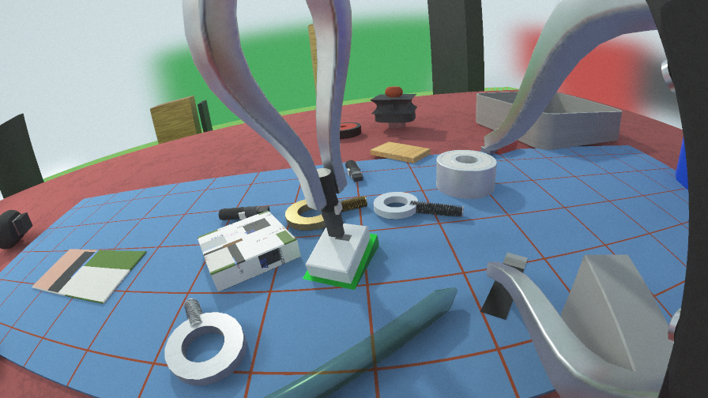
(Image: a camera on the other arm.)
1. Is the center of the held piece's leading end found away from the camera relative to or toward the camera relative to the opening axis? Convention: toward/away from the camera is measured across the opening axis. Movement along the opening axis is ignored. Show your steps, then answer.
Tip at (336, 234), opening at (343, 237)
Gap along the axis ≈ 0.3 mm
Pushed straight in, it lands at (336, 235)
Its miss has a component of 3.6 px away from the camera
Scale that way ≈ 1.41 px/mm
Offset = 3.6 / 1.41 = 2.6 mm
=> Away
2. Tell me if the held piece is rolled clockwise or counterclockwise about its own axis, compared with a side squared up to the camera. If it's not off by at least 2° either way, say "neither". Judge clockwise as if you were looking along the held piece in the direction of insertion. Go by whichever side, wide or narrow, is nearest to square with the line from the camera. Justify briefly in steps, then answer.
Across its tip, its midline runs from (330, 234) to (343, 235)
Square to the camera, that would run from (329, 236) to (343, 233)
So it's rolled about 32° clockwise
=> Clockwise
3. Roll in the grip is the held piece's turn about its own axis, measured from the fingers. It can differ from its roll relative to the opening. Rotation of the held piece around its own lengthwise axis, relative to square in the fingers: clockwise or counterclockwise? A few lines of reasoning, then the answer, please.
Across its tip, its midline runs from (330, 234) to (343, 235)
Square in the fingers, that would run from (331, 232) to (342, 237)
So it's rolled about 19° counterclockwise
=> Counterclockwise
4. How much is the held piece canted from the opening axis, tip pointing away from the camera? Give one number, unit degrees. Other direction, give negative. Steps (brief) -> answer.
If it were straight, the held piece would be seen about 46° from end-on
It's seen about 49° from end-on
Its rear end leans 49 - 46 = 3° away from the camera, so its tip points toward the camera
=> -3
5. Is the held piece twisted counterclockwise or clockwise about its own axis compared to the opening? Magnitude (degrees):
Counterclockwise, 1°
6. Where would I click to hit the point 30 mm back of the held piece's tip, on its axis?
(324, 185)
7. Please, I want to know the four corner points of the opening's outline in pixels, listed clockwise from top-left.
(337, 233), (352, 235), (349, 241), (334, 239)
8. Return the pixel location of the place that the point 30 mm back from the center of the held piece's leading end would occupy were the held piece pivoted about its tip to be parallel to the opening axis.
(322, 188)
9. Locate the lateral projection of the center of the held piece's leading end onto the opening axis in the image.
(343, 236)
